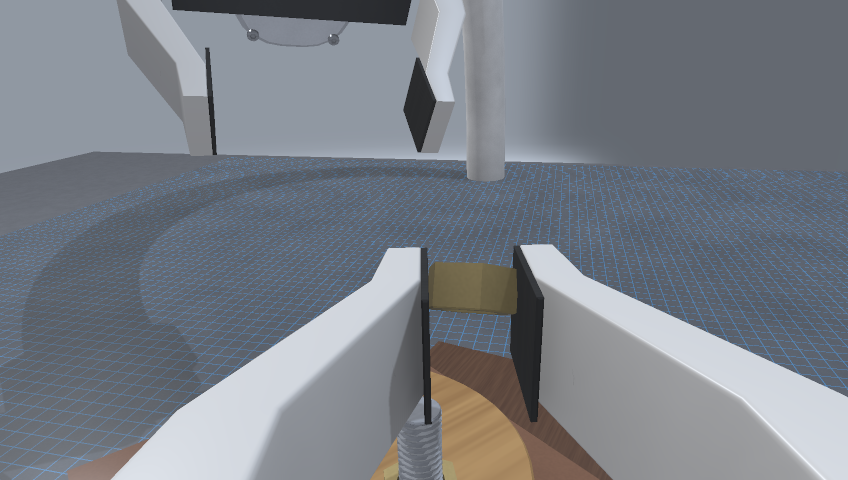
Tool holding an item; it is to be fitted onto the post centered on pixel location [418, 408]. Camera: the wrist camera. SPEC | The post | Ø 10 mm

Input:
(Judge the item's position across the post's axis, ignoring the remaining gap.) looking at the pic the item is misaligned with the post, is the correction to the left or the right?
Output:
to the left

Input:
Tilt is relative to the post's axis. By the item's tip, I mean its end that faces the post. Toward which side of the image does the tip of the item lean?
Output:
Left

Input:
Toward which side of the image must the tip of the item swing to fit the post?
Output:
Right

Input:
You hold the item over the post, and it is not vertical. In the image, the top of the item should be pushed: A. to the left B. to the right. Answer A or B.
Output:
A

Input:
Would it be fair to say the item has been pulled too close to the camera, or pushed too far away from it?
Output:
pulled

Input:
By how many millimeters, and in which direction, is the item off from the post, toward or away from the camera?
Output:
1.5 mm toward the camera

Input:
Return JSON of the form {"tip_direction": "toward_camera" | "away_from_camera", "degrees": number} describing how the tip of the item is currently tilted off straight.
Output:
{"tip_direction": "toward_camera", "degrees": 29}
